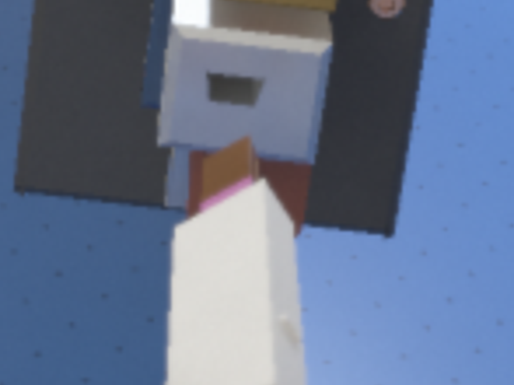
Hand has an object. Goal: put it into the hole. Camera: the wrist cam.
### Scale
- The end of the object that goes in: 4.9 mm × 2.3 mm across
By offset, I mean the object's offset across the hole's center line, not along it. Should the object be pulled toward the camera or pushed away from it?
pulled
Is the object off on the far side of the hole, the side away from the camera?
Yes
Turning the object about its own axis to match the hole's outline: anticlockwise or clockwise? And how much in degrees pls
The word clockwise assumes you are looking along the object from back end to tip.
39° clockwise
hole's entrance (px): [234, 90]
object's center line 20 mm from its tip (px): [234, 266]
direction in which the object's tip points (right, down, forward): [0.00, -0.26, 0.97]
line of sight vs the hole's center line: 22°
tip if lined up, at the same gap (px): [235, 134]
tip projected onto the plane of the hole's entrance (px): [231, 110]
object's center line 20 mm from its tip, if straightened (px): [234, 261]
